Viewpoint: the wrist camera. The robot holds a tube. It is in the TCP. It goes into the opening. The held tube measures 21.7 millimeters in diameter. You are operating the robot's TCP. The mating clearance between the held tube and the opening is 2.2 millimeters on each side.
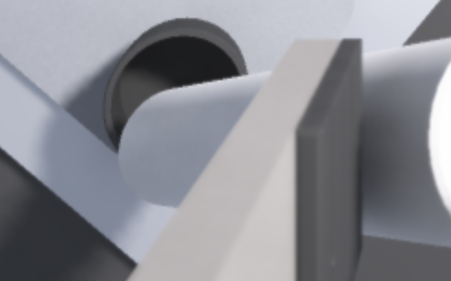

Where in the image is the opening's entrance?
x=178, y=100

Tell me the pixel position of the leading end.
x=175, y=145

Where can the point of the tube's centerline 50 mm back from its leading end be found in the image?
x=273, y=143

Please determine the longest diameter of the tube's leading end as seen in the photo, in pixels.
121 px

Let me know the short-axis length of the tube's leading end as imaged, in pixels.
105 px

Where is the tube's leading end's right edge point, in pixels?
x=228, y=142

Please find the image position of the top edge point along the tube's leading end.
x=175, y=88

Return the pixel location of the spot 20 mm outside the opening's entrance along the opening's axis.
x=174, y=120

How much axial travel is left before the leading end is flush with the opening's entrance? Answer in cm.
Can't tell exactly when looking along the axis: roughly 0.10 to 2.30 cm. A side view would help.

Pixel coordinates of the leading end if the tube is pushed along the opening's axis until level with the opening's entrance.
x=176, y=138

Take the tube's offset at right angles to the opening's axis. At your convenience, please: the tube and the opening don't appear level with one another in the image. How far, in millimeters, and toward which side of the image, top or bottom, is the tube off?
Toward the bottom, 7.5 mm

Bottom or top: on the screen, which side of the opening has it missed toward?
bottom

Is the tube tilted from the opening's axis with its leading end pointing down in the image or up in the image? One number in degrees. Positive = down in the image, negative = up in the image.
+11

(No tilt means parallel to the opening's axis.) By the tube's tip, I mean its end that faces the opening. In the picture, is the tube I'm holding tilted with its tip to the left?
Yes

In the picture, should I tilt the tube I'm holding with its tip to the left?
No
